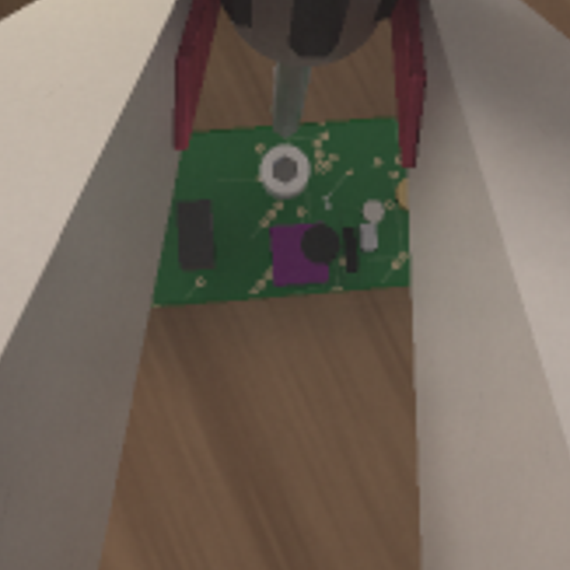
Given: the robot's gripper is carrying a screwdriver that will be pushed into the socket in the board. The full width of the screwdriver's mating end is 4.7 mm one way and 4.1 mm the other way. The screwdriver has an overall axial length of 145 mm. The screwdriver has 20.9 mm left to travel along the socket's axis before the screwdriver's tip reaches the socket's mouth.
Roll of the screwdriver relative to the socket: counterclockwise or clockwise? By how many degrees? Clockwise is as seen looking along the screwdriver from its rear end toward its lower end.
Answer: Unclear from this view: somewhere between 31° clockwise and 0°. A closer look or another angle would help.

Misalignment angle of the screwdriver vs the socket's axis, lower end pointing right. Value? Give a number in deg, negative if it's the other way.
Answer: 0

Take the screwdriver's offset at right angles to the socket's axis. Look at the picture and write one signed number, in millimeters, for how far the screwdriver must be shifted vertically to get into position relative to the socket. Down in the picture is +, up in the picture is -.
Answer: +3.8 mm

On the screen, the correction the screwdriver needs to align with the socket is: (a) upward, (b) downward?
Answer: (b) downward
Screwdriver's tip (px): (285, 123)
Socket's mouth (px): (285, 169)
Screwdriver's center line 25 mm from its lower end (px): (290, 88)
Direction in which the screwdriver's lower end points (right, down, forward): [-0.05, 0.31, 0.95]
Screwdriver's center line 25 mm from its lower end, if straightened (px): (290, 88)
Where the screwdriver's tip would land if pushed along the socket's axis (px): (281, 147)
